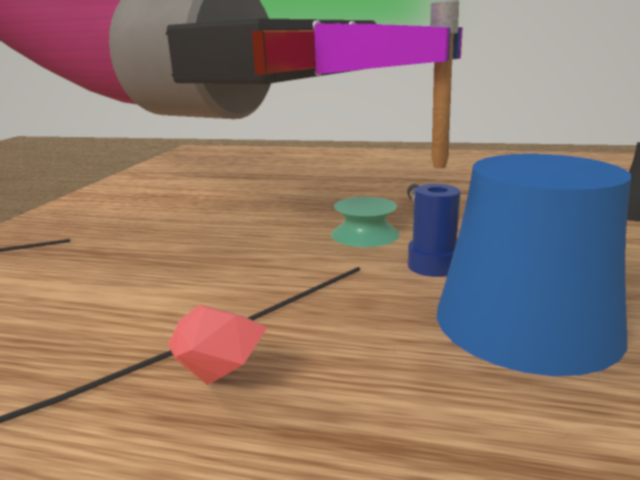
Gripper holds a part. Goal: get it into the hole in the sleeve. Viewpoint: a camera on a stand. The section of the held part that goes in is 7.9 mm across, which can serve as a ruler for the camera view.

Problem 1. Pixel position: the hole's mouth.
[437, 189]

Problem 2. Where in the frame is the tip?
[439, 167]

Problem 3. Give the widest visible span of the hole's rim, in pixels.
21 px

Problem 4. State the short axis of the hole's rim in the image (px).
6 px

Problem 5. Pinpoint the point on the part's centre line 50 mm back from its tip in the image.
[443, 55]

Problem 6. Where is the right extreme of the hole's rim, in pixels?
[448, 190]

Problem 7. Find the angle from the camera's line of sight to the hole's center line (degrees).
73.9°

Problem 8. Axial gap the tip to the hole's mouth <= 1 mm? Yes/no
No

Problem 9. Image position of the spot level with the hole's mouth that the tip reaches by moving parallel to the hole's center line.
[438, 189]

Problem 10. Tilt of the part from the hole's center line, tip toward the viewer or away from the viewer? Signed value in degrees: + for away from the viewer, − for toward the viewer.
+1.6

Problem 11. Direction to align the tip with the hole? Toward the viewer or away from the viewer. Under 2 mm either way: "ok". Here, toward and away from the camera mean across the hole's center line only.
ok

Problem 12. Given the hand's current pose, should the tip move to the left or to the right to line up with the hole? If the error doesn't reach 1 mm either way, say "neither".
neither
